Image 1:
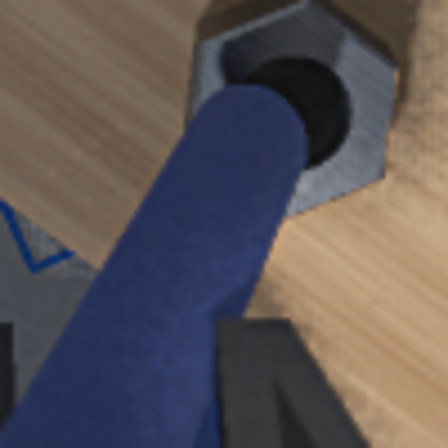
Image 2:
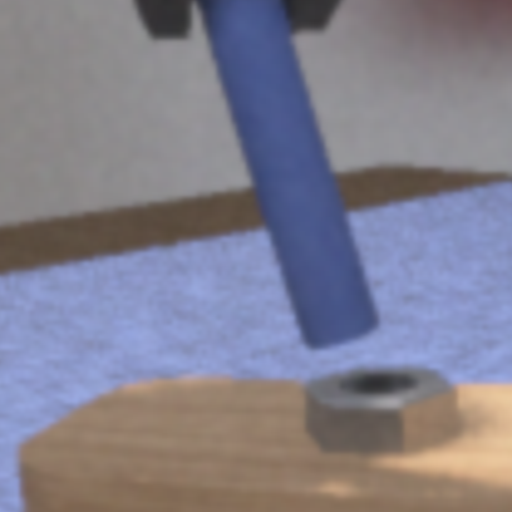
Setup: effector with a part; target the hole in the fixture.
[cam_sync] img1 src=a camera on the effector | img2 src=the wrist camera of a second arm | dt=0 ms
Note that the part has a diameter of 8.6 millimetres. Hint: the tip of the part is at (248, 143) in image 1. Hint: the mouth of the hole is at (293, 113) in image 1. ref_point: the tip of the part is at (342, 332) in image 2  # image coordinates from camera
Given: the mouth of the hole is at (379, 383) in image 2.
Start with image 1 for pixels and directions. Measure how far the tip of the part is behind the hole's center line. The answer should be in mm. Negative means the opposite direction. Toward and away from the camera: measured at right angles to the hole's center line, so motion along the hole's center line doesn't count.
-1.1
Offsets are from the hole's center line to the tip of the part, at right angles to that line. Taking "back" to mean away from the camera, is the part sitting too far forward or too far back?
too far forward
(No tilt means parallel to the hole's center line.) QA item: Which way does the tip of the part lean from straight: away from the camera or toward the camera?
The tip leans 4° away from the camera.
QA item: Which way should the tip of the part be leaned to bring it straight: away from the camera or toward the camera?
The tip should be leaned 4° toward the camera.
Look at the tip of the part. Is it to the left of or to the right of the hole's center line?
left
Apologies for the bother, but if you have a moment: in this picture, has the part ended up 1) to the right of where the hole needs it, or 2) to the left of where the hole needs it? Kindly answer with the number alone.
2
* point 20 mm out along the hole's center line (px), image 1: (326, 223)
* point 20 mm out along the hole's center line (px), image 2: (369, 203)
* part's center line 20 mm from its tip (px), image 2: (286, 158)
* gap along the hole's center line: 6.2 mm
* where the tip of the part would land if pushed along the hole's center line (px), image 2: (345, 388)
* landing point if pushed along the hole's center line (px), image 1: (241, 112)
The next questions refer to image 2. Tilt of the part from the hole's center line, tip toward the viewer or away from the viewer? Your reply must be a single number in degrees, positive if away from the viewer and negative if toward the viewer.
5
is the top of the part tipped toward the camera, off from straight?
yes
